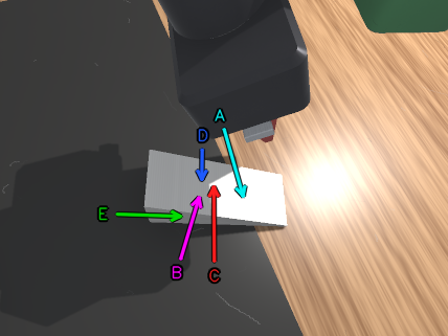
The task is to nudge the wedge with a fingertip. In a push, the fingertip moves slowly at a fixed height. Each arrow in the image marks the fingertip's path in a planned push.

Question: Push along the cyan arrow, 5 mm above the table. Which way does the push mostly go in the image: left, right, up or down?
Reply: down

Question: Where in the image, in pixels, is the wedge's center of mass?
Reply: [199, 191]

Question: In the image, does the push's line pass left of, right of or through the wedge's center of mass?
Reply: Right of it

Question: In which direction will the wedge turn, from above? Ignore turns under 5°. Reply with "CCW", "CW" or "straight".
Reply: CW
